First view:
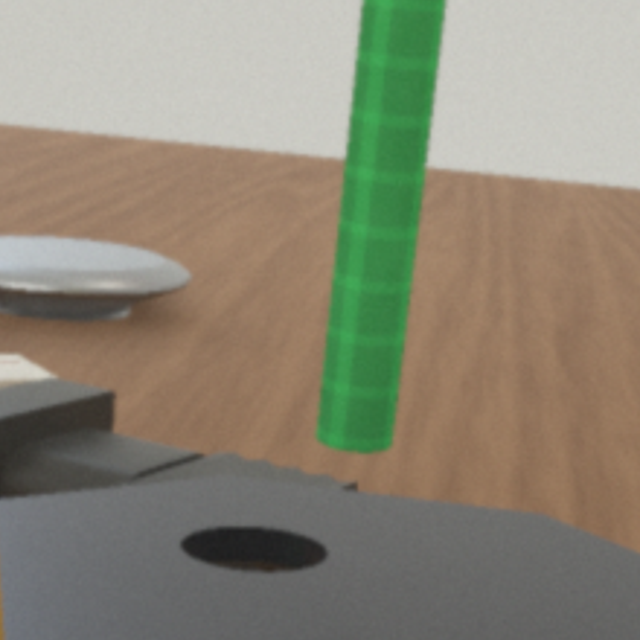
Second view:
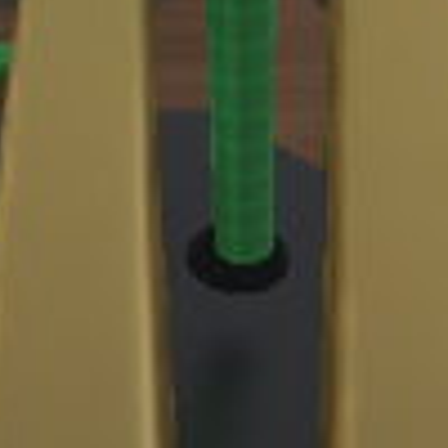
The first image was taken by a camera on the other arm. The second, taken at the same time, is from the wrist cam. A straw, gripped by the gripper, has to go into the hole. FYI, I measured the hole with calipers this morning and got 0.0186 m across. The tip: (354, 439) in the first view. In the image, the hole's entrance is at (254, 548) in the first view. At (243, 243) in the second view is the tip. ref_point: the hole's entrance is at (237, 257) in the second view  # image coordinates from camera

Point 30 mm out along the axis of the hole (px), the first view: (272, 314)
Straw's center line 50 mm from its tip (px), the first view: (401, 24)
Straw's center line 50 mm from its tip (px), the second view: (240, 7)
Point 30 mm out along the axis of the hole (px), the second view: (251, 136)
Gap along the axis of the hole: 15.9 mm
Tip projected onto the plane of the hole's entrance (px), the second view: (236, 303)
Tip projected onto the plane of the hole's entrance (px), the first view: (342, 562)
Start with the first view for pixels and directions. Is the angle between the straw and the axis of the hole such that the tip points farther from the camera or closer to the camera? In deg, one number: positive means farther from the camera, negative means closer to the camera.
5
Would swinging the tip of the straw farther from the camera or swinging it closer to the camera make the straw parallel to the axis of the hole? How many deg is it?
Closer, 5°
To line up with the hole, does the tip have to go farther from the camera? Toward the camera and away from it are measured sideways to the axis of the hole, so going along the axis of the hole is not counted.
Yes
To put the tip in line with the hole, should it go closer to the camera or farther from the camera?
Farther
